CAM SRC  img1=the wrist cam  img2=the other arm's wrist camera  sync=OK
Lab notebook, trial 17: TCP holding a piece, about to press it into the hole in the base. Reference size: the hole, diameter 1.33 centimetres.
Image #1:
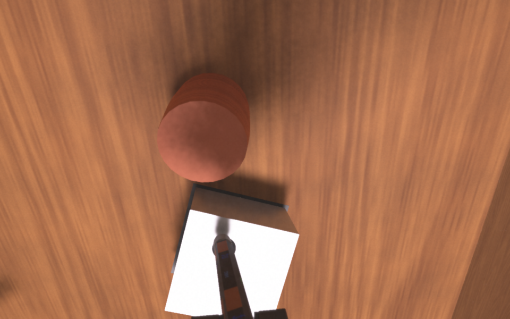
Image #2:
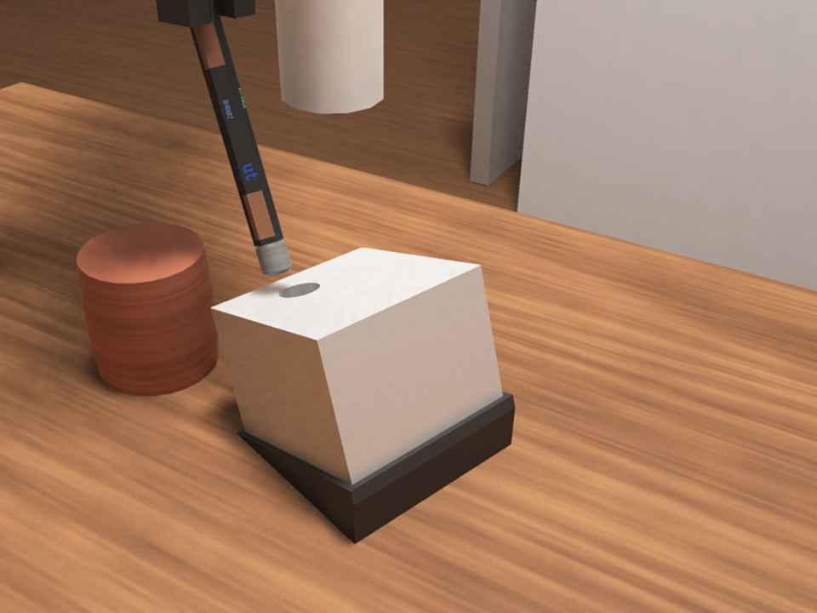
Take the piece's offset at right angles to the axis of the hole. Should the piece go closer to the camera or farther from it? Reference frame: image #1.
Farther
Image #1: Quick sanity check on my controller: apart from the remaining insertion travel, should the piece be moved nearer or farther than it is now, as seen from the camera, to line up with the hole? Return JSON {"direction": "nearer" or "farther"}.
{"direction": "farther"}
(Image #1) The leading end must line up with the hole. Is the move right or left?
Right
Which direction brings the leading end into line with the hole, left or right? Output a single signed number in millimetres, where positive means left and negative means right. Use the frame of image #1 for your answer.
-1.0
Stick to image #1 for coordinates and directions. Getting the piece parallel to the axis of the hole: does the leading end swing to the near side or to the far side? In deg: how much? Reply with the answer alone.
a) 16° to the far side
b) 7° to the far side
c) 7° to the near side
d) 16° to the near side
c
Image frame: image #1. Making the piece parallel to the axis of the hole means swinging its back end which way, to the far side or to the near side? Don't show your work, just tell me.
Far side
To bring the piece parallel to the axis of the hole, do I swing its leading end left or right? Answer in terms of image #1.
Right
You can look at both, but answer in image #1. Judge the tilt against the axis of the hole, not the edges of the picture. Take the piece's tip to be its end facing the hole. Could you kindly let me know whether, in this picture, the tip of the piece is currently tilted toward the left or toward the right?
The tip is tilted toward the left.
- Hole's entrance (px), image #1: [224, 248]
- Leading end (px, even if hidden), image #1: [222, 242]
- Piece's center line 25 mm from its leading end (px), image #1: [225, 259]
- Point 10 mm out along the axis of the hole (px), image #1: [224, 256]
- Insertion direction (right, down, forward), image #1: [-0.09, -0.20, 0.98]
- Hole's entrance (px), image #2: [299, 290]
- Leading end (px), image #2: [278, 272]
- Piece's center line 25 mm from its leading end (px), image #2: [255, 195]
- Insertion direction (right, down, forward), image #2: [0.19, 0.93, 0.33]
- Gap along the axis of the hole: 6.0 mm
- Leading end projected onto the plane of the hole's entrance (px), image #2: [282, 290]
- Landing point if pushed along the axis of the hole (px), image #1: [222, 237]
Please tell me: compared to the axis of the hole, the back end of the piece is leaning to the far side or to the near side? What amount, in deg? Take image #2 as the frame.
7° to the far side
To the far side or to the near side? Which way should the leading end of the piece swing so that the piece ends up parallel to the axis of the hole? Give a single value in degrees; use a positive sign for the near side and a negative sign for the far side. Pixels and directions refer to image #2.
-7
